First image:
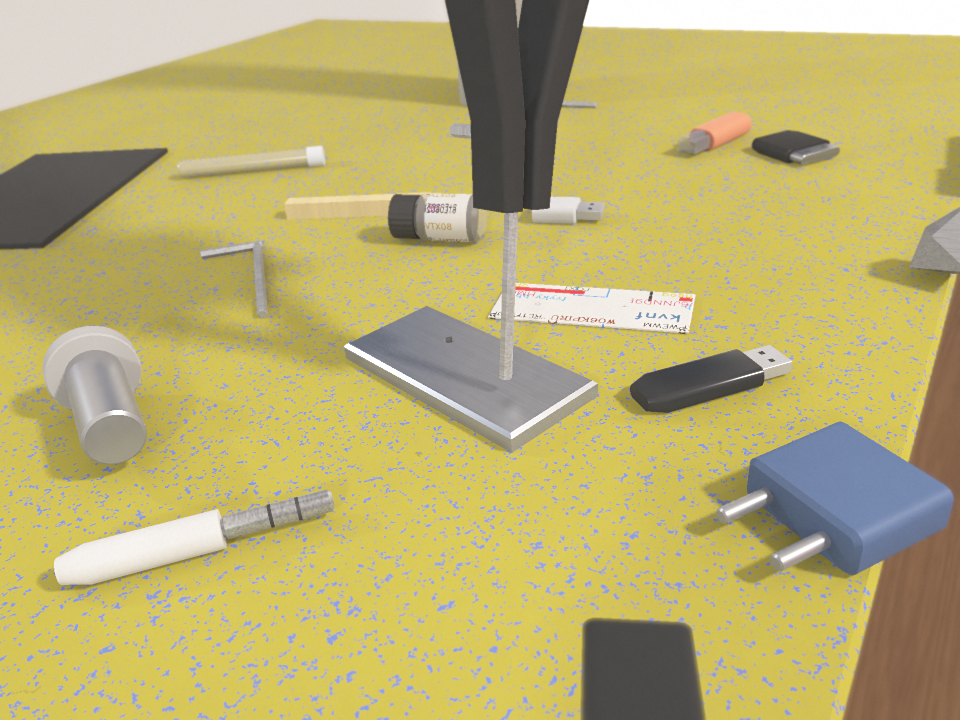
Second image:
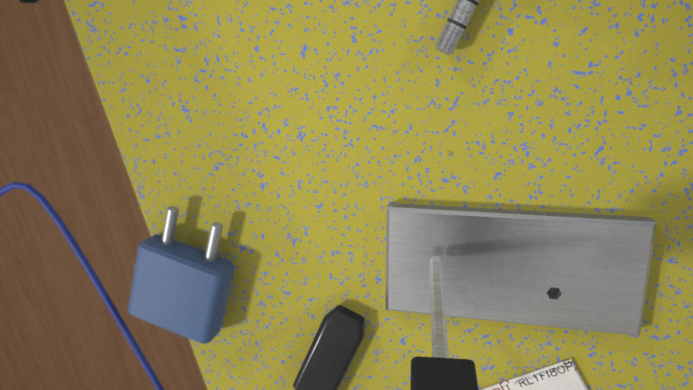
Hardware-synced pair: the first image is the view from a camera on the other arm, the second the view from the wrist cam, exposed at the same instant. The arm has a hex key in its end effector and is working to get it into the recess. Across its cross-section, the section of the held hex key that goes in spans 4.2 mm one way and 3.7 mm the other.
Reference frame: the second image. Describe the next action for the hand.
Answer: Swing the hex key's rear end 4° left and 14° to the near side, pivoting on its tip. Shift the hex key 37.2 mm right and 16.8 mm to the far side. Then slide it straight in.
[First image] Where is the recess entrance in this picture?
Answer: (449, 339)
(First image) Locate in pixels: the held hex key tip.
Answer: (505, 378)
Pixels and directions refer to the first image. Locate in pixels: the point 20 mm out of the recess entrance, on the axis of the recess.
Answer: (444, 289)
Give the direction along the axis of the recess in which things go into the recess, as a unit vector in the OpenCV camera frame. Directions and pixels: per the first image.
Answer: [0.08, 0.85, 0.52]
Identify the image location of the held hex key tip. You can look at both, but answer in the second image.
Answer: (435, 260)
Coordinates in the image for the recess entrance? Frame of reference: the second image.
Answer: (554, 293)
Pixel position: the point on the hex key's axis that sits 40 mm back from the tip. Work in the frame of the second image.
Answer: (439, 346)
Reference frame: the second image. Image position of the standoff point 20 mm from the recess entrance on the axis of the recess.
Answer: (564, 322)
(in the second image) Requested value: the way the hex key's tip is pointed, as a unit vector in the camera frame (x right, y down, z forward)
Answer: [0.12, -0.45, 0.88]
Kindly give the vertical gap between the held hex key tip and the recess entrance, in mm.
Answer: 5.0 mm
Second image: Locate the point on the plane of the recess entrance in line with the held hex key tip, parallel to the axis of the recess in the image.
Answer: (436, 255)
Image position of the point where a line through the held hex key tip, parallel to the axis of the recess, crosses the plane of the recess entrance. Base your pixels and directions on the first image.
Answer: (506, 391)
